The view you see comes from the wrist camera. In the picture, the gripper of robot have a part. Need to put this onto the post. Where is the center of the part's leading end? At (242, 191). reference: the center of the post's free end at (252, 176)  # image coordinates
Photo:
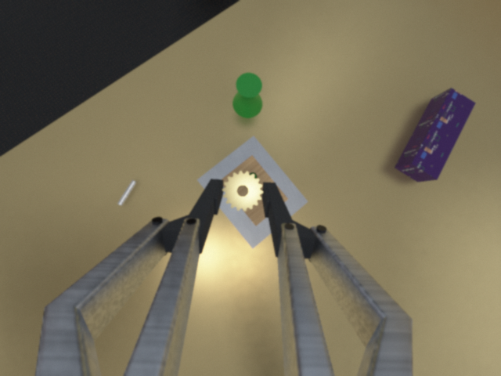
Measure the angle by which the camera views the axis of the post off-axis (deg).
9
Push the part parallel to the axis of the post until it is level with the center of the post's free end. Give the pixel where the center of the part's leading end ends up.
(242, 192)
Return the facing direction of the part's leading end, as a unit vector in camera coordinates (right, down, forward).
[-0.05, 0.08, 1.00]
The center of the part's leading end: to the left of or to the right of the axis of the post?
Left
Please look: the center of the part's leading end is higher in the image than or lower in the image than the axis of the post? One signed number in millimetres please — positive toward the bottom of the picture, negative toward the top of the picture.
14.7
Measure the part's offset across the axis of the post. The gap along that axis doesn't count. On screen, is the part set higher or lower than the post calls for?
lower
